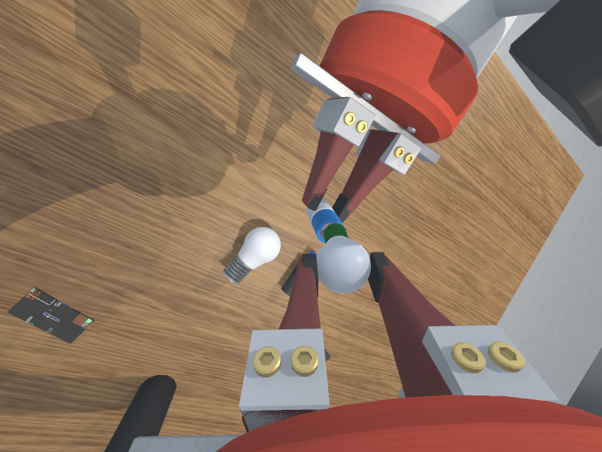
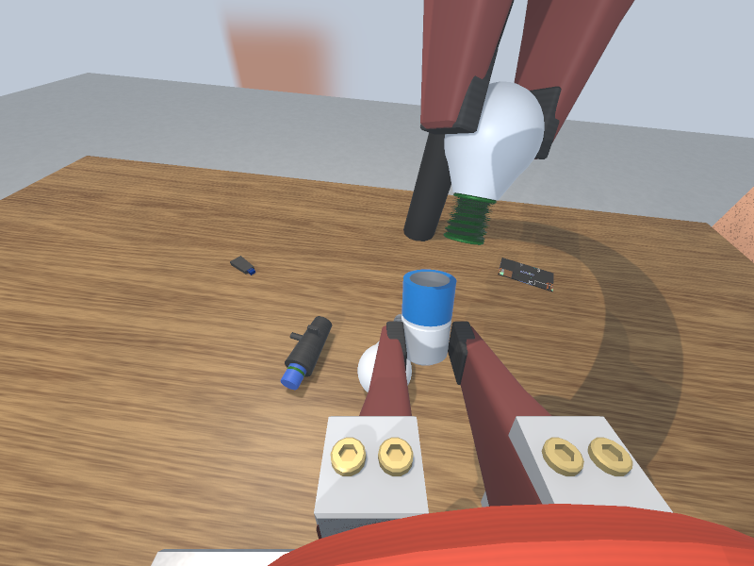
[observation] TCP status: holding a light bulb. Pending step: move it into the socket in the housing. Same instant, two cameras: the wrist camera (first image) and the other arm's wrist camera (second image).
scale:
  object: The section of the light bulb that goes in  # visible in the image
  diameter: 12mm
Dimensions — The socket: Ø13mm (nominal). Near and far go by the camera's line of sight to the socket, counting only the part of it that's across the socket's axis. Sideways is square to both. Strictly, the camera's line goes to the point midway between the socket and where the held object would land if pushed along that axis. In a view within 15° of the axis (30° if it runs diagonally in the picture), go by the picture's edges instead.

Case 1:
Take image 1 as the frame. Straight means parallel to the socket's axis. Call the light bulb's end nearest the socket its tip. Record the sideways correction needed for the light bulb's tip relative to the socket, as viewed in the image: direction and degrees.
Left, 10°

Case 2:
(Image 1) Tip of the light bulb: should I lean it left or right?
Left.

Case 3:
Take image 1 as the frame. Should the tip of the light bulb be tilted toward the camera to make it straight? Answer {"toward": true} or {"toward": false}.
{"toward": true}

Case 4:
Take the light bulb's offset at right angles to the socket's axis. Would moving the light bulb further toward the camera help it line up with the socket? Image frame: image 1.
No

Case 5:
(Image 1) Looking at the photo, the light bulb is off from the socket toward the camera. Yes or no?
Yes

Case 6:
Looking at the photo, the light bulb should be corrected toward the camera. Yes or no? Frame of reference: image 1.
No
